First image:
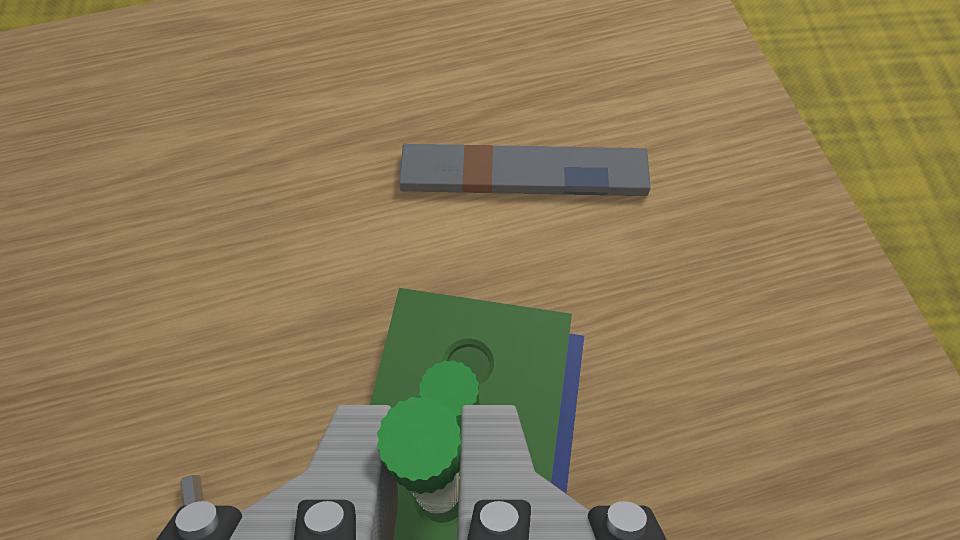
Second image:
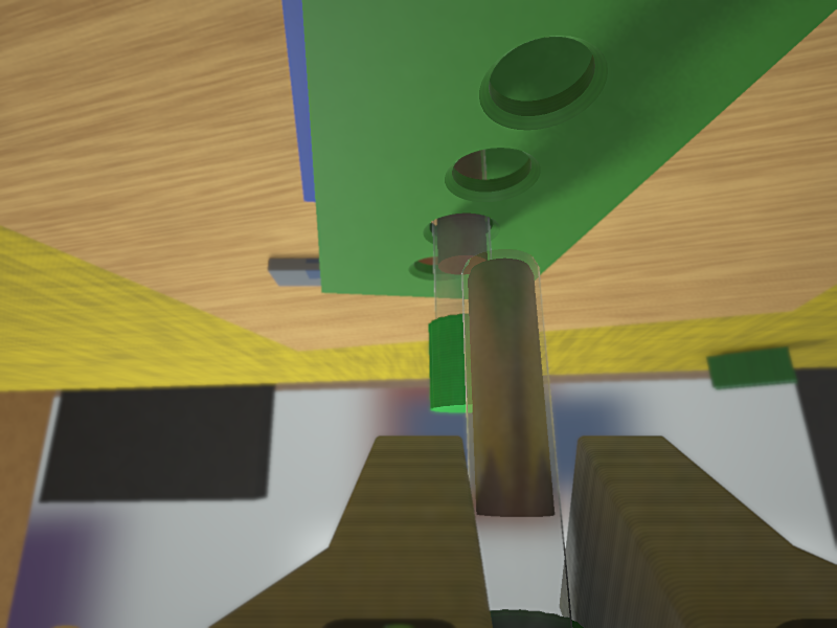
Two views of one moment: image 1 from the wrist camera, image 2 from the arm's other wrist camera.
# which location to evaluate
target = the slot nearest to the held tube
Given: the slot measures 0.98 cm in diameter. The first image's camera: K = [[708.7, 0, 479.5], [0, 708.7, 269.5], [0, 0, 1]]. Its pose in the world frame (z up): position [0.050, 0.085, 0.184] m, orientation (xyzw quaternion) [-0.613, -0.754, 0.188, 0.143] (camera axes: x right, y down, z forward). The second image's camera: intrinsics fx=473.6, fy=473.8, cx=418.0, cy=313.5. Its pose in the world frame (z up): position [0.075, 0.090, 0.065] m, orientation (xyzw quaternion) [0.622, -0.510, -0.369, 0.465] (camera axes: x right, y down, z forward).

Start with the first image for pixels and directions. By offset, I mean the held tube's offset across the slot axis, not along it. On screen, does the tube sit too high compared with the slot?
No

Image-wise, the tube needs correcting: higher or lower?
Higher

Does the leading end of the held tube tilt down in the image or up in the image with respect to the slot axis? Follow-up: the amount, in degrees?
Up, 2°

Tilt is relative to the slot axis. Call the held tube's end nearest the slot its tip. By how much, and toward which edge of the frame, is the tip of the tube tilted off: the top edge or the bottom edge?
2° toward the top edge

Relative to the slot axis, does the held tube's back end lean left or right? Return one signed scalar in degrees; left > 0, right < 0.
-1
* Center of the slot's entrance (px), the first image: [442, 497]
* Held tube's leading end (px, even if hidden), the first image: [438, 490]
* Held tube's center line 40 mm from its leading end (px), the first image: [423, 449]
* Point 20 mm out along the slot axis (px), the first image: [435, 478]
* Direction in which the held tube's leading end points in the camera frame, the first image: [0.00, 0.43, 0.91]
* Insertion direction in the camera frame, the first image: [0.02, 0.46, 0.89]
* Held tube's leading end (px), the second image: [499, 264]
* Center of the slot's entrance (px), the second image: [491, 177]
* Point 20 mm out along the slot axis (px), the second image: [503, 333]
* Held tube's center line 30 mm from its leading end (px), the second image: [517, 554]
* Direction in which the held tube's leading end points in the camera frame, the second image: [0.00, -0.94, 0.33]
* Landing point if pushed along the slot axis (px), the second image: [492, 174]
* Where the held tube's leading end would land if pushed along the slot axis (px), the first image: [442, 500]
